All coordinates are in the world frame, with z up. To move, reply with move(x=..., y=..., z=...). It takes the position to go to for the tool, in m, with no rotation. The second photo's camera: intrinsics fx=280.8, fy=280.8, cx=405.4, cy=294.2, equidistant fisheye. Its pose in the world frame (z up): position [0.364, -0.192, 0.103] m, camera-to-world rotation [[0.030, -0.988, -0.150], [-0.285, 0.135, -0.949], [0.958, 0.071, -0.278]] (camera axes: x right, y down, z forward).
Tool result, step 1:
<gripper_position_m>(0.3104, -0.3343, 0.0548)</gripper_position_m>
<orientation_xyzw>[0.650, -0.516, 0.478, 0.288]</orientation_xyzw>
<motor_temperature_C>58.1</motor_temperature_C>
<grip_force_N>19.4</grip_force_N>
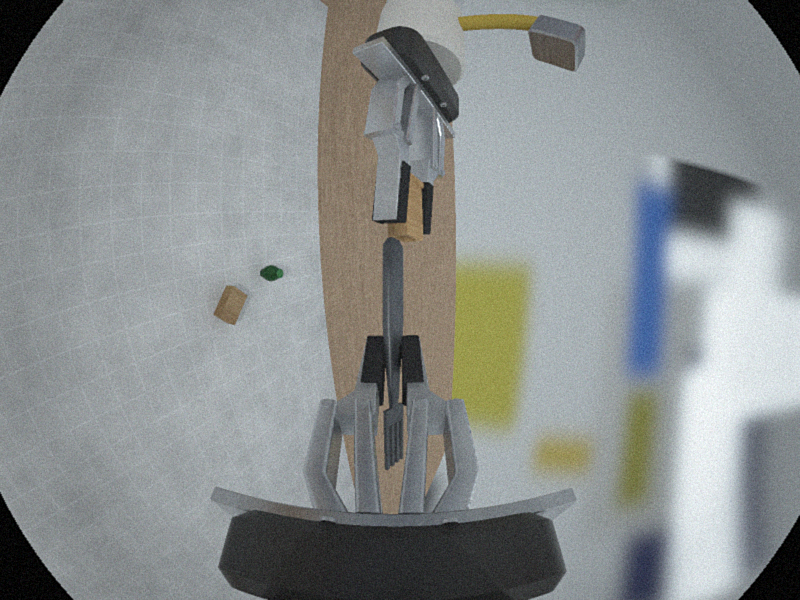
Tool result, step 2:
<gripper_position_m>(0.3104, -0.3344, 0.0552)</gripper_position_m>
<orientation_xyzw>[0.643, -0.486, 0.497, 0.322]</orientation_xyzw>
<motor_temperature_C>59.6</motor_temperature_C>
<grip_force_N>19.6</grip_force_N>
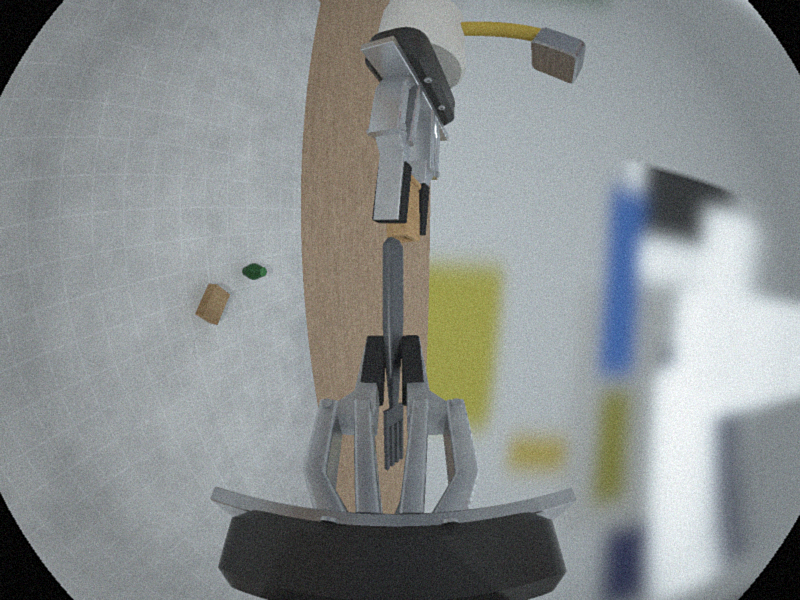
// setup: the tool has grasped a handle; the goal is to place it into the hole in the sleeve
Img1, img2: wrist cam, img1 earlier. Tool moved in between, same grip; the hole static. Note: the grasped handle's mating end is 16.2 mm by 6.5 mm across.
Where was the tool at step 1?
(0.3104, -0.3343, 0.0548)

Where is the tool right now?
(0.3104, -0.3344, 0.0552)
